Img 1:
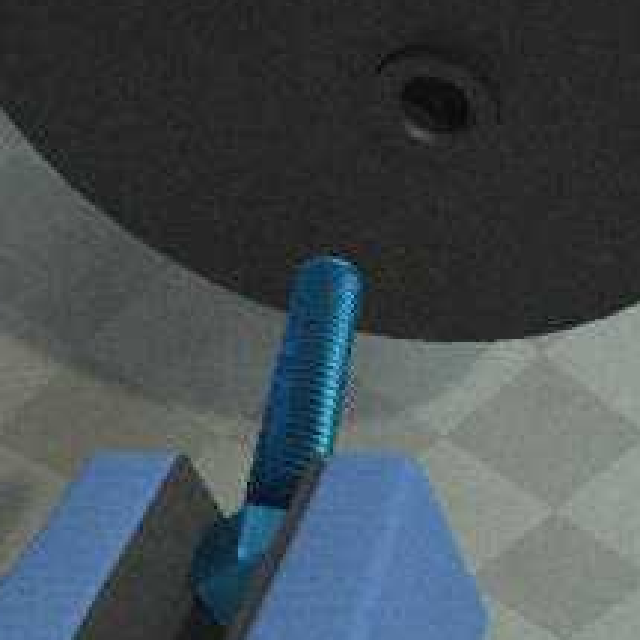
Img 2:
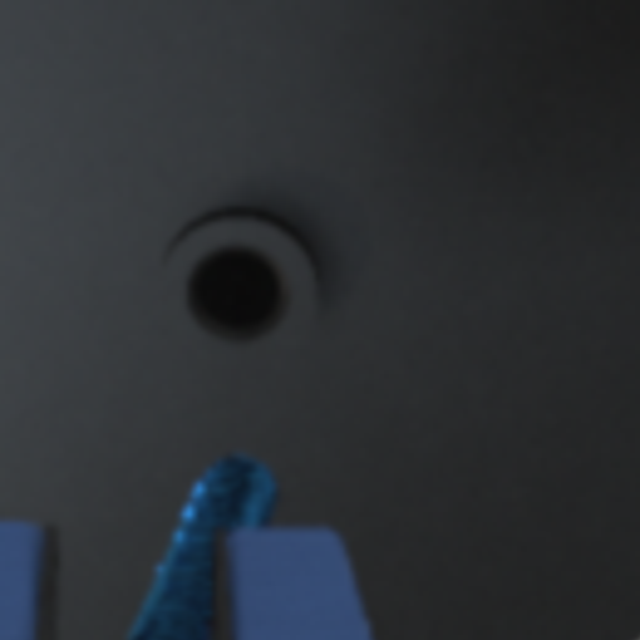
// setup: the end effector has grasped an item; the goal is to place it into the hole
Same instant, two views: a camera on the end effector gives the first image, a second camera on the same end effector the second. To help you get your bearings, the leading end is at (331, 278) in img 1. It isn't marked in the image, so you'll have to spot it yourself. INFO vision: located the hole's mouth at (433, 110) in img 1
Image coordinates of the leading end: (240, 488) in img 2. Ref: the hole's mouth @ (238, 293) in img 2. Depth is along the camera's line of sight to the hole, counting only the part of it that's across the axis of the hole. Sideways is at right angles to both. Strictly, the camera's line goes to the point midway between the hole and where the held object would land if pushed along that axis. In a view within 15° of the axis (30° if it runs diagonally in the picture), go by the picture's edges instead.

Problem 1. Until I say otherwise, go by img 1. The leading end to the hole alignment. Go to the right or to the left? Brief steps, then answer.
Leading end at (331, 278), hole at (433, 110)
Gap along the axis ≈ 33.5 mm
Pushed straight in, it lands at (403, 91)
Its miss has a component of 34.9 px to the left
Scale that way ≈ 9.65 px/mm
Offset = 34.9 / 9.65 = 3.6 mm
So: Right
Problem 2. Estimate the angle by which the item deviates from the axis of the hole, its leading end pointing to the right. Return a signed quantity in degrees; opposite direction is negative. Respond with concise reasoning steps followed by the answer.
Leading end at (331, 278)
30 mm back along its center line: (283, 507)
If it were straight, that would be at (240, 513)
The difference has a component of 38.7 px to the right
At about 13.61 px/mm, that's 38.7 / 13.61 = 2.8 mm
Its tail end leans asin(2.8 / 30) = 5° that way, so its leading end points to the left
So: -5
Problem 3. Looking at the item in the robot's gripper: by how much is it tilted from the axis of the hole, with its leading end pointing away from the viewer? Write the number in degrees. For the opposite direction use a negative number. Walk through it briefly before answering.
If it were straight, the item would be seen about 43° from end-on
It's seen about 40° from end-on
Its tail end leans 43 - 40 = 3° toward the viewer, so its leading end points away from the viewer
So: 3
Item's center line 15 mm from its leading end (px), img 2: (202, 580)
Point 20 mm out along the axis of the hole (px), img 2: (221, 382)
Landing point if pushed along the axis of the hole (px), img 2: (265, 324)
